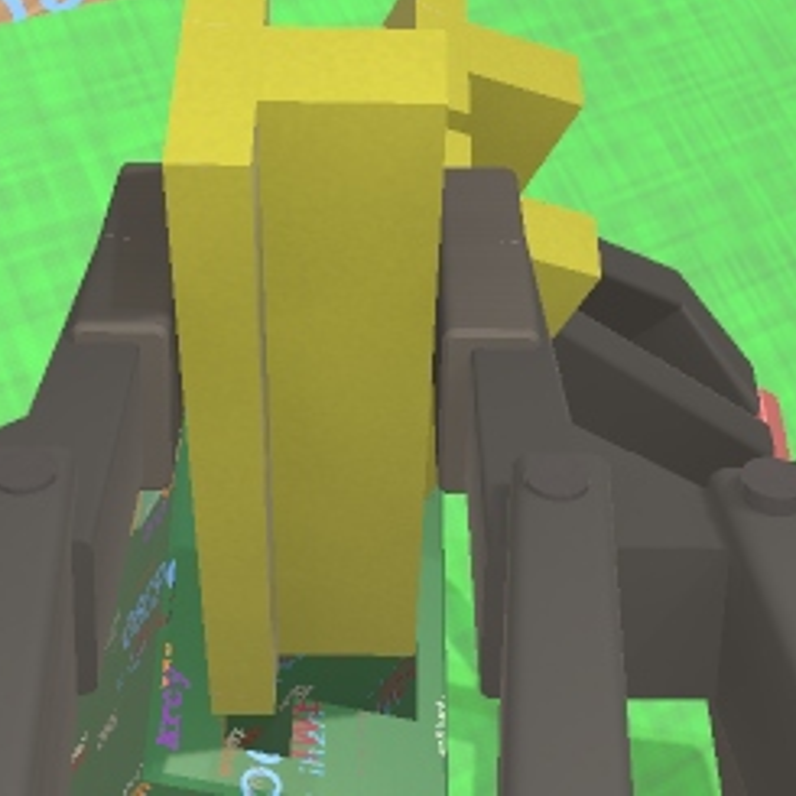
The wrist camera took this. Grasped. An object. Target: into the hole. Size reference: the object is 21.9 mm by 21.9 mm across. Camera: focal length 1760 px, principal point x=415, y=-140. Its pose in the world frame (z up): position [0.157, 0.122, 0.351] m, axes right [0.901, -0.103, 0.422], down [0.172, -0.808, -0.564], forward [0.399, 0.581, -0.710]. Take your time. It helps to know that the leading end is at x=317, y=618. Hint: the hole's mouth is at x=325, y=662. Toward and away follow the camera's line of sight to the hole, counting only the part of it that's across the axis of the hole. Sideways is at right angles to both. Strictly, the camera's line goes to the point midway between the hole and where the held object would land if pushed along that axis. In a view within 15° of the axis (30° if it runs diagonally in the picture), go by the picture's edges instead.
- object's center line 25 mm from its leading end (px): x=316, y=495
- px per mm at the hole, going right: 8.9
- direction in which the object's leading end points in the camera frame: [-0.03, 0.78, 0.63]
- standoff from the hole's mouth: 7.5 mm
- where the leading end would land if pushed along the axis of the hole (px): x=294, y=648
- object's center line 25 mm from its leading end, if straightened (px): x=404, y=507
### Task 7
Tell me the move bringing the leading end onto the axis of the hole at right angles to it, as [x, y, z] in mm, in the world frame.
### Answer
[3.7, -1.6, 0.3]
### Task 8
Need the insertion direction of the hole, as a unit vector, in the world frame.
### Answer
[0.00, -0.20, -0.98]
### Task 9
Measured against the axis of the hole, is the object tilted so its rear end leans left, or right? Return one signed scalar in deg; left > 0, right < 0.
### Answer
18
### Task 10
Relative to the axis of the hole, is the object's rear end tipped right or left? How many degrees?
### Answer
18° left
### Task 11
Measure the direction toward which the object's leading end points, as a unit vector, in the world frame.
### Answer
[0.36, -0.26, -0.90]
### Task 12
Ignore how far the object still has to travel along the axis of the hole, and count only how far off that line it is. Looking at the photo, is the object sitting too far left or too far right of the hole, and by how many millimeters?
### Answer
Too far left, 3.8 mm
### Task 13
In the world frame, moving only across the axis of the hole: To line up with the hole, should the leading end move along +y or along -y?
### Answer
-y
